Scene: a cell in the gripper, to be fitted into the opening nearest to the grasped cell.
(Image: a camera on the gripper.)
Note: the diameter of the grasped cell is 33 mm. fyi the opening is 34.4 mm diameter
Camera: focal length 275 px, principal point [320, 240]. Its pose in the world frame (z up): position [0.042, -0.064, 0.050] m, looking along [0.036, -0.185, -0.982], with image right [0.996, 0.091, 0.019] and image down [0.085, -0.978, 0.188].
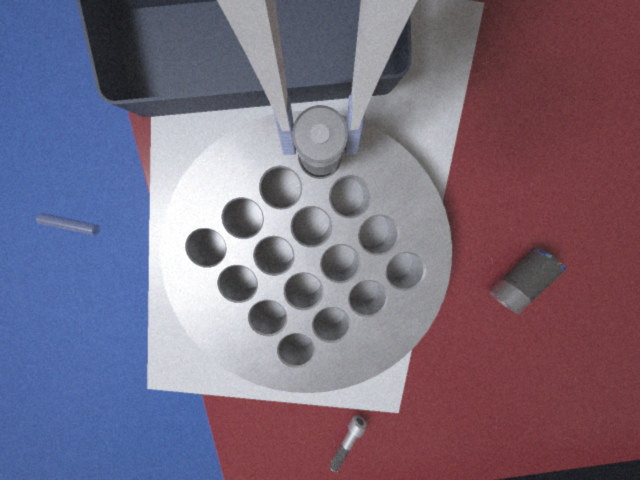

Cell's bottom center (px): [320, 154]
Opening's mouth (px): [320, 156]
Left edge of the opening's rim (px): [299, 156]
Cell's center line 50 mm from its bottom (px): [320, 138]
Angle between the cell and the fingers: 26 degrees
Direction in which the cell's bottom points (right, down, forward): [0.01, -0.11, 0.99]
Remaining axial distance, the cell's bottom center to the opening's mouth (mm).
Hard to tell from nearly end-on: about 1 to 26 mm. A side view would help.
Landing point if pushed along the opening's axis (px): [320, 156]
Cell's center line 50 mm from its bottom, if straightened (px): [322, 145]
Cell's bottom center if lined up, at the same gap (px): [320, 154]
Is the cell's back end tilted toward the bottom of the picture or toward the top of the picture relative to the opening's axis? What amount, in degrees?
Up, 4 degrees
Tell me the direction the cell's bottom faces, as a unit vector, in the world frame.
[0.03, -0.07, -1.00]
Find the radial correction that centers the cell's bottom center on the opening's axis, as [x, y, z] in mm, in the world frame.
[-0.1, -0.2, 0.0]
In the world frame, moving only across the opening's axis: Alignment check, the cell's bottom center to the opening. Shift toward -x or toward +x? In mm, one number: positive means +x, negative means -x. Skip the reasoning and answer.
-0.1
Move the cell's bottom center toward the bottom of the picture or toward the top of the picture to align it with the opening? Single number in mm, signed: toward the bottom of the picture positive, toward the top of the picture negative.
0.2
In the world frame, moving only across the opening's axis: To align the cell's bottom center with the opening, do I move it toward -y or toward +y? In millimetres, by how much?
-y, 0.2 mm
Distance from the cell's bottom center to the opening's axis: 0.3 mm
